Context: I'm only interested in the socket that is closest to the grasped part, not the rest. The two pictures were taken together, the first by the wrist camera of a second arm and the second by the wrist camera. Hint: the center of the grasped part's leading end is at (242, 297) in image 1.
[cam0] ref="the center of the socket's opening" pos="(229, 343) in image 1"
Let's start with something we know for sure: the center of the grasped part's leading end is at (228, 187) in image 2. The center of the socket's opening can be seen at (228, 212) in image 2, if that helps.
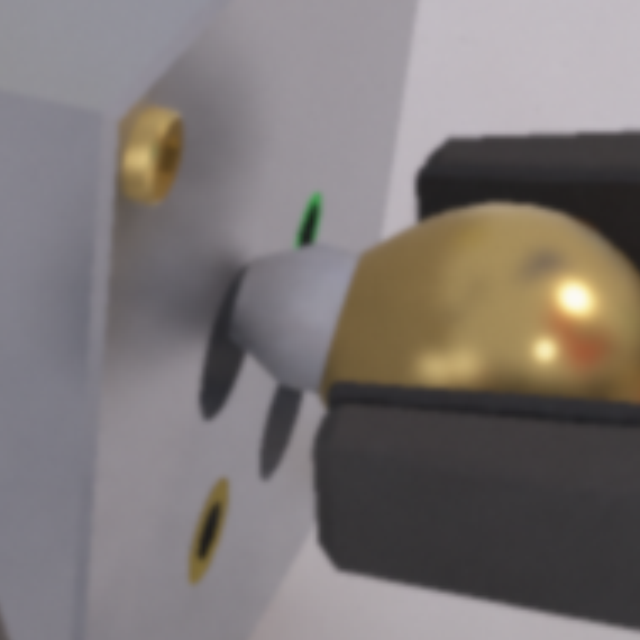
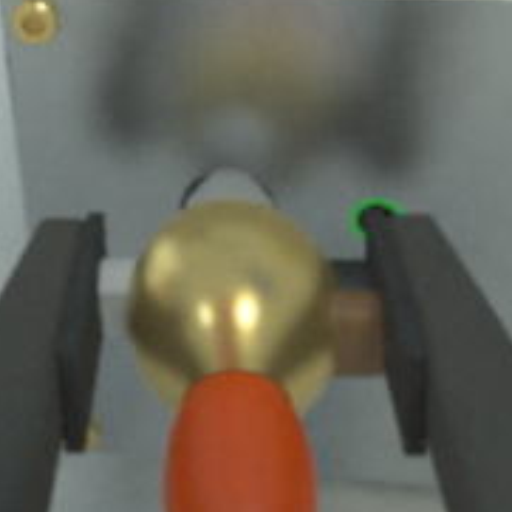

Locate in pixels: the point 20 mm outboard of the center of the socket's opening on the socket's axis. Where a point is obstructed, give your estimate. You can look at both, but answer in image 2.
(216, 318)
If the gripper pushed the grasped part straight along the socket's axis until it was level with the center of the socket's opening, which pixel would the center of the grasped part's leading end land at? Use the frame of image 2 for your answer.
(229, 184)
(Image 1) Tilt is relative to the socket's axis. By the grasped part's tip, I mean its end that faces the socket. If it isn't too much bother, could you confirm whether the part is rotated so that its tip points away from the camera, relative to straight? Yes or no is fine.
No
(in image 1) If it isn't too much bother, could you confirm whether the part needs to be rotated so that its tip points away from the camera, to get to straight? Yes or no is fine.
Yes
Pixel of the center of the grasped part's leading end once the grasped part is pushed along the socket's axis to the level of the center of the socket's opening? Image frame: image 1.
(235, 295)
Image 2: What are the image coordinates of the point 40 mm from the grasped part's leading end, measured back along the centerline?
(238, 457)
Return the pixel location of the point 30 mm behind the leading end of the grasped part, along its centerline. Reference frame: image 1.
(601, 397)
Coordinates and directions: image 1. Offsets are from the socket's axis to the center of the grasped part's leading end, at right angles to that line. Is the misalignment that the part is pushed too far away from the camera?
No
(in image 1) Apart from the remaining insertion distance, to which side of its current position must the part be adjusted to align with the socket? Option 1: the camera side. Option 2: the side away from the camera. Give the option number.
2
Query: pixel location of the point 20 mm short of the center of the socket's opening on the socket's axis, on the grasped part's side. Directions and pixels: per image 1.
(459, 404)
